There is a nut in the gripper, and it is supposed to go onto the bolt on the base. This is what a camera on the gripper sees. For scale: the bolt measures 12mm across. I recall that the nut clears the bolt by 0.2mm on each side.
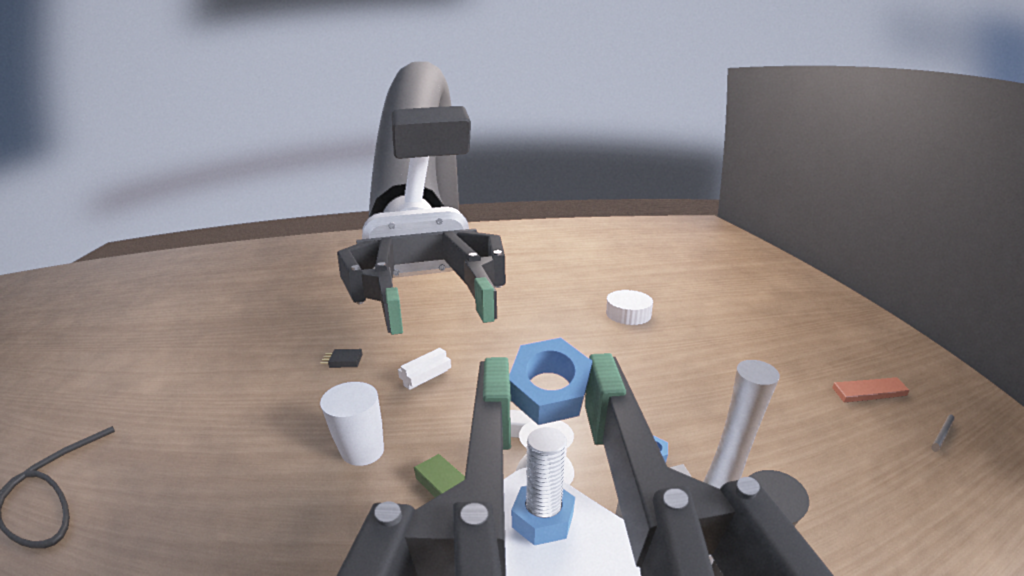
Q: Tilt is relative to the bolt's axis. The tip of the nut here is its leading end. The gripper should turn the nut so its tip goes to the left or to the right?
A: So the tip goes to the right.

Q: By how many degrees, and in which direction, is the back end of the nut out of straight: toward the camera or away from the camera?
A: 21°, toward the camera

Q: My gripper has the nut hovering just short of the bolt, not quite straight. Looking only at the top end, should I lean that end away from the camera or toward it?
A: Away from the camera.

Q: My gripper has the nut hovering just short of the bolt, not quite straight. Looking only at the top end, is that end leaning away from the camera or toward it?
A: Toward the camera.
